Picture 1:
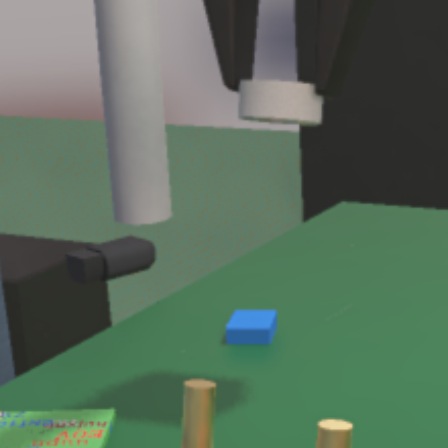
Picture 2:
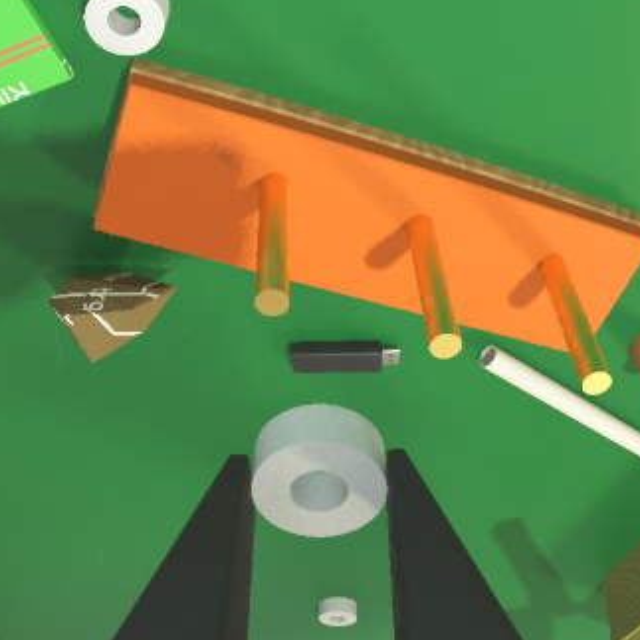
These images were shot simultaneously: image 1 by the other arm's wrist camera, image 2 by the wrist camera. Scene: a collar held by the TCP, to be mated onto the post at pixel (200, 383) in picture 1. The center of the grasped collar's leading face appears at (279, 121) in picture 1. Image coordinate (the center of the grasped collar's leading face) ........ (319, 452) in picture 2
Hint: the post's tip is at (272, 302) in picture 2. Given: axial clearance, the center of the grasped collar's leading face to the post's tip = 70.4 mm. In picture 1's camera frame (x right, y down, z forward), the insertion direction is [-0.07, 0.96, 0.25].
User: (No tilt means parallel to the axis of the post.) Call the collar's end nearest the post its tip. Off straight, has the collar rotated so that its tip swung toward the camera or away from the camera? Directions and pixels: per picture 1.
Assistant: Toward the camera
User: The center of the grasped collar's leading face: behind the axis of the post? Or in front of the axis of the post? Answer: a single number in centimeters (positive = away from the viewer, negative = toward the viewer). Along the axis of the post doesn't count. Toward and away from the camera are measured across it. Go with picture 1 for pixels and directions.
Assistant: +1.63
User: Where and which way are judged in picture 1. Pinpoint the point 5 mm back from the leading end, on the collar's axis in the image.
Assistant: (280, 102)
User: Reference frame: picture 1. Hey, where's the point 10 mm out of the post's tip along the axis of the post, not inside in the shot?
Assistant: (201, 348)
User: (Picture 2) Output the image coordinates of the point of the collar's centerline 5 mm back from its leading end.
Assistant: (319, 472)
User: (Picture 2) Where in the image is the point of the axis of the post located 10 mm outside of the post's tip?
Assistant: (271, 328)
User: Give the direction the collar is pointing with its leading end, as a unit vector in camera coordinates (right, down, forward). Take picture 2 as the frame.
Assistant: [0.01, -0.52, 0.85]
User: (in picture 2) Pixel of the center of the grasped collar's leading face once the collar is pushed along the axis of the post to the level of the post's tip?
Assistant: (310, 228)
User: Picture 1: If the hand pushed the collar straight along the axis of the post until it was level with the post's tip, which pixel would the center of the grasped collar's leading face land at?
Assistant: (263, 372)
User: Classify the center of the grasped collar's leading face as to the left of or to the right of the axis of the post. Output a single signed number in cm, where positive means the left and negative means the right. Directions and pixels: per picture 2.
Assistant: -0.93
